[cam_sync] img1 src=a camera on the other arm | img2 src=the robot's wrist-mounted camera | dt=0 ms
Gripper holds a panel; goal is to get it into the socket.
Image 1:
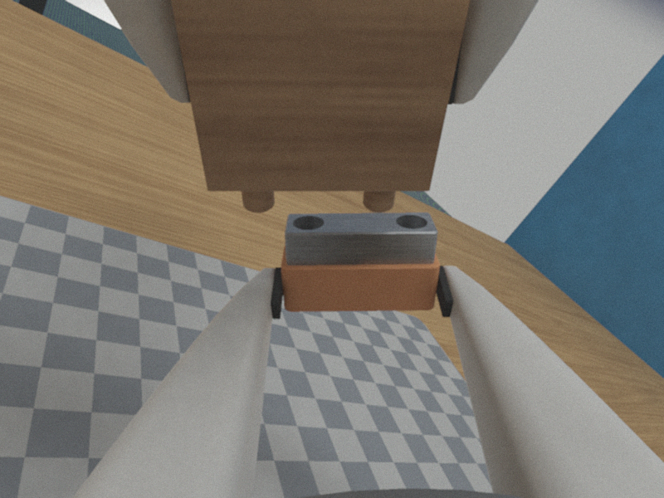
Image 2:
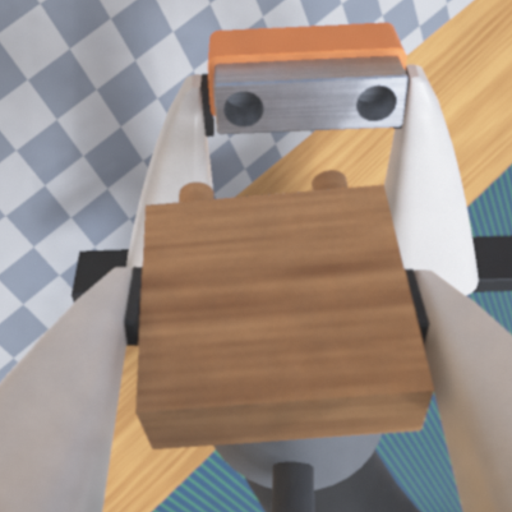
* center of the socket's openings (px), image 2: [309, 106]
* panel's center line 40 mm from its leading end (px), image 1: [321, 14]
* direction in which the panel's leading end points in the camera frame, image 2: [-0.04, -0.78, 0.62]
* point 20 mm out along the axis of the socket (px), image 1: [362, 148]
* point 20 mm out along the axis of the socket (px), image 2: [319, 159]
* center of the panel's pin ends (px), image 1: [319, 204]
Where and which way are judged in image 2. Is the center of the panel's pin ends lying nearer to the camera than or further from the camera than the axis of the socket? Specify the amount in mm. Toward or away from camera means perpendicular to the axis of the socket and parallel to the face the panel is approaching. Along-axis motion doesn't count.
further, 11.0 mm
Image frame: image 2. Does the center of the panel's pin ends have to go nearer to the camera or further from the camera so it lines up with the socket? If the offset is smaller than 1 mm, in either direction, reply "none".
nearer
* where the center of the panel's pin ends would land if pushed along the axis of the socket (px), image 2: [260, 158]
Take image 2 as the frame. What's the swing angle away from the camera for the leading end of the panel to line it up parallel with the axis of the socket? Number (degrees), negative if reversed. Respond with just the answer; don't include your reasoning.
12
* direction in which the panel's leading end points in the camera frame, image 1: [-0.03, 0.74, 0.67]
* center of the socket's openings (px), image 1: [360, 222]
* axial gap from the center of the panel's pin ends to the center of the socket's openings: 10.6 mm
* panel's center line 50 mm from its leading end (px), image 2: [283, 414]
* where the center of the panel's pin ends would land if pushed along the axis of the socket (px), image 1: [319, 245]
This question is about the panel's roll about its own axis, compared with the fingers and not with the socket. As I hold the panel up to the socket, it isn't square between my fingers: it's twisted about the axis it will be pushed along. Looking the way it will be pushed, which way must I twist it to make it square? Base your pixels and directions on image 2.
Clockwise
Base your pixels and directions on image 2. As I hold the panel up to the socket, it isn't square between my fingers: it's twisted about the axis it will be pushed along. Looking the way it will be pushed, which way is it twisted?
Counterclockwise
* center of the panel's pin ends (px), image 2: [262, 185]
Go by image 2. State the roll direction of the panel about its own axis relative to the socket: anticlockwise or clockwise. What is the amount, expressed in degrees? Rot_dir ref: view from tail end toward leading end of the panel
anticlockwise, 2°
